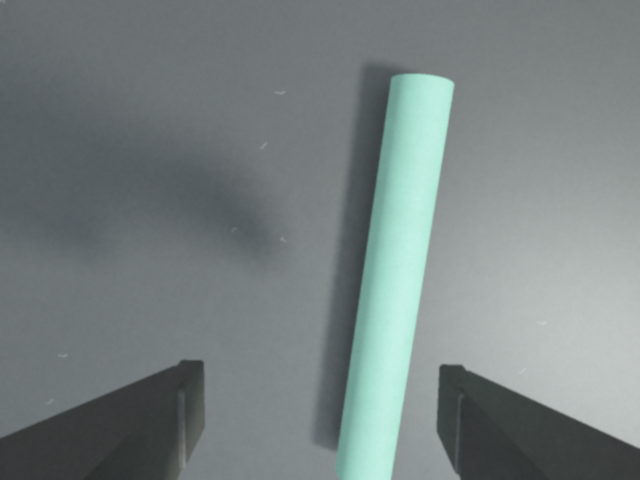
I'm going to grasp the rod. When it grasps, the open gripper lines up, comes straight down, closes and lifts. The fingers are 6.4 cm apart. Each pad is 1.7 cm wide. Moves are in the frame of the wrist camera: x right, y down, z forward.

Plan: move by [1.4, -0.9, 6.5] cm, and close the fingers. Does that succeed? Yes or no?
No

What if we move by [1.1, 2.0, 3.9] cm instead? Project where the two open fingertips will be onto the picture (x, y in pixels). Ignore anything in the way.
[260, 415] and [440, 418]

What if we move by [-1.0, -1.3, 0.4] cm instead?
[173, 343] and [399, 347]

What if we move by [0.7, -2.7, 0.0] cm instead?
[232, 297] and [464, 301]

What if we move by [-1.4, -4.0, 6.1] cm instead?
[206, 245] and [364, 248]
